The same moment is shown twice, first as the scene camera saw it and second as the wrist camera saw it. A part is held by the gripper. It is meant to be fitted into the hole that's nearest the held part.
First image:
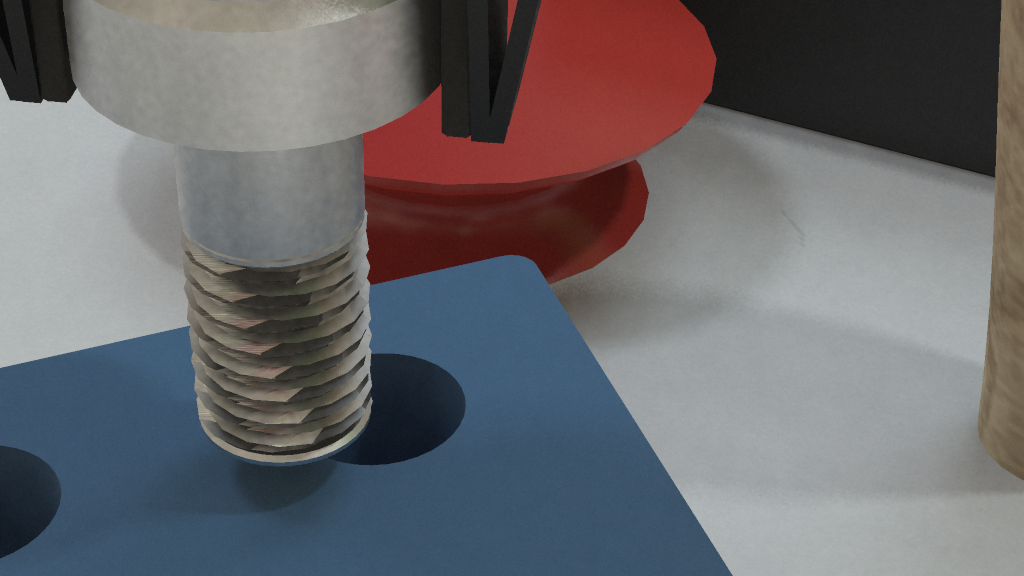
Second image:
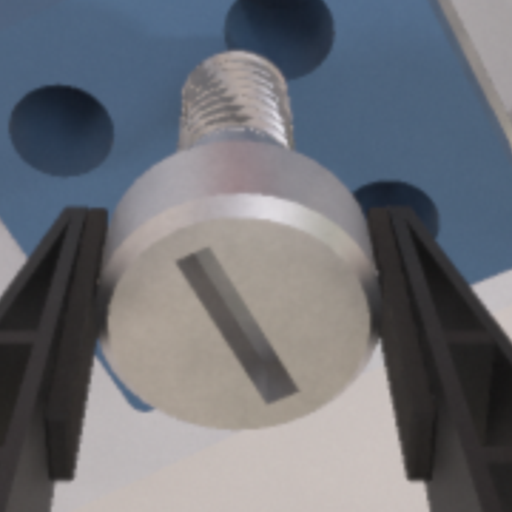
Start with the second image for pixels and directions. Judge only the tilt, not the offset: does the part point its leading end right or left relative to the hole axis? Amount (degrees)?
left, 2°
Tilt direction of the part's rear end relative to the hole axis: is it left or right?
right
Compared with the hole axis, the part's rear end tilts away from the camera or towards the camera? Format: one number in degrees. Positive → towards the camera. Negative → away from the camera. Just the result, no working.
1
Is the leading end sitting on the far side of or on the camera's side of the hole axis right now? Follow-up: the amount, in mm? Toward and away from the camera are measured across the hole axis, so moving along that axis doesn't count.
far side, 8 mm
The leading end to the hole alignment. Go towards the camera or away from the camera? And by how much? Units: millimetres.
towards, 8 mm
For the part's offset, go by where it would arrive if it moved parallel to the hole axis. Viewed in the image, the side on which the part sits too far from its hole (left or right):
Left
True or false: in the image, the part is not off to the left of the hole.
False
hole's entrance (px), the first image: (377, 407)
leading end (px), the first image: (285, 414)
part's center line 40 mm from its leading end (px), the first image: (261, 21)
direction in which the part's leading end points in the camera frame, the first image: [-0.01, 0.81, 0.58]
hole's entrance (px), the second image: (279, 32)
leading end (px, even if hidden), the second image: (235, 96)
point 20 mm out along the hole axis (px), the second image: (280, 99)
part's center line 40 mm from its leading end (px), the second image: (238, 271)
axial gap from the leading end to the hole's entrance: 5 mm
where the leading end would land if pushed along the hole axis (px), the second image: (236, 79)
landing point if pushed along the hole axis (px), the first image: (290, 458)
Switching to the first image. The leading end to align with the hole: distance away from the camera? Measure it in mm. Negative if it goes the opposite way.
6
